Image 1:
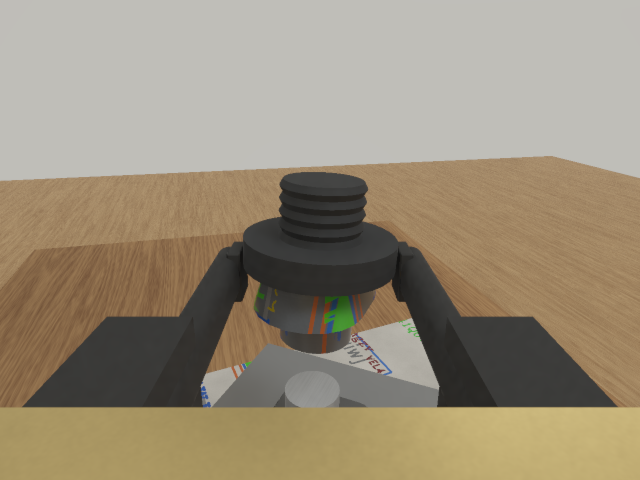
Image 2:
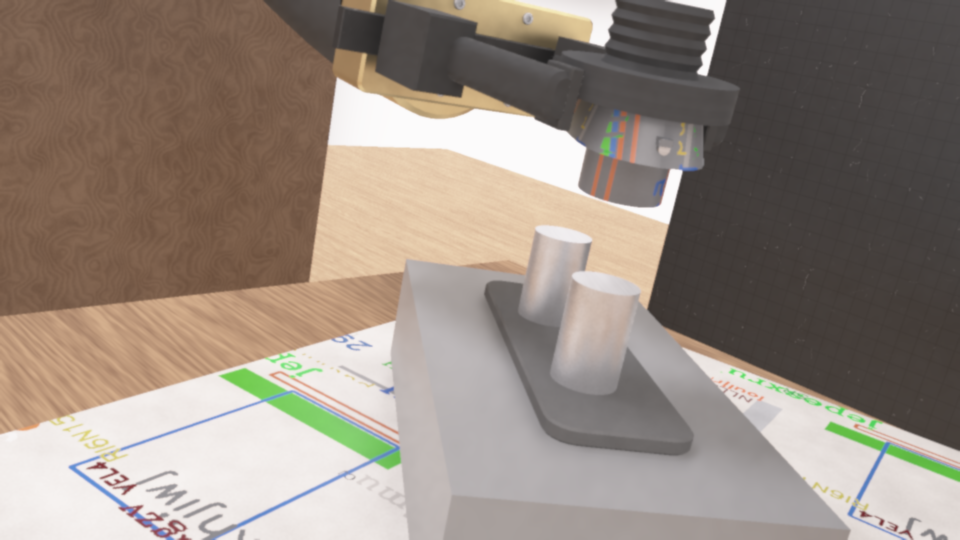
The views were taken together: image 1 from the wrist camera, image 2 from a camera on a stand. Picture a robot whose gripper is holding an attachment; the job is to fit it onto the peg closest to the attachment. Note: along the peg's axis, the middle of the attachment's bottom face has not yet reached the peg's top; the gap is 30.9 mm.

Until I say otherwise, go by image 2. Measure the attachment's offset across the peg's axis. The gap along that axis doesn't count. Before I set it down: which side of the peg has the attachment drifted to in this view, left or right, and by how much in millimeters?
Left, 2.8 millimeters

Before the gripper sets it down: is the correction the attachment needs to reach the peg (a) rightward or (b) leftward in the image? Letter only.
a

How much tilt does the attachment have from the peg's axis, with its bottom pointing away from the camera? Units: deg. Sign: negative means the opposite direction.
+4

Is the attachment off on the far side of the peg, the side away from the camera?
Yes

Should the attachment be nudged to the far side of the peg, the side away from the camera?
No
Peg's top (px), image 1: (312, 388)
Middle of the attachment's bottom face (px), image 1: (315, 333)
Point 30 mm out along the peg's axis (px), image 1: (313, 331)
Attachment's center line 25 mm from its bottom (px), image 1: (318, 277)
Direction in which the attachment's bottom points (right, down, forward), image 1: [-0.05, 0.94, 0.32]
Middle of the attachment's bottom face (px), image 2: (619, 194)
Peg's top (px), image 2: (606, 283)
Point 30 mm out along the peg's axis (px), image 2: (626, 199)
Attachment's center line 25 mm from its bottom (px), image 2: (636, 122)
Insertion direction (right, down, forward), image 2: [-0.18, 0.94, 0.28]
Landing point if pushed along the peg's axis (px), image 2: (598, 280)
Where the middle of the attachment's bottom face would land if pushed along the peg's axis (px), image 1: (314, 393)

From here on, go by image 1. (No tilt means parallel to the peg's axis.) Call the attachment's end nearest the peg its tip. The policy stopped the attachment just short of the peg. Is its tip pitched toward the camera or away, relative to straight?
Its tip is pitched toward the camera.

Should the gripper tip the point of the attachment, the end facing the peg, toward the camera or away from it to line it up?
Away from it

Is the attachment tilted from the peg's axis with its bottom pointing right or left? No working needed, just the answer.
Left

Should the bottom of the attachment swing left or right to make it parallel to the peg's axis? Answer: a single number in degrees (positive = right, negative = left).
+2
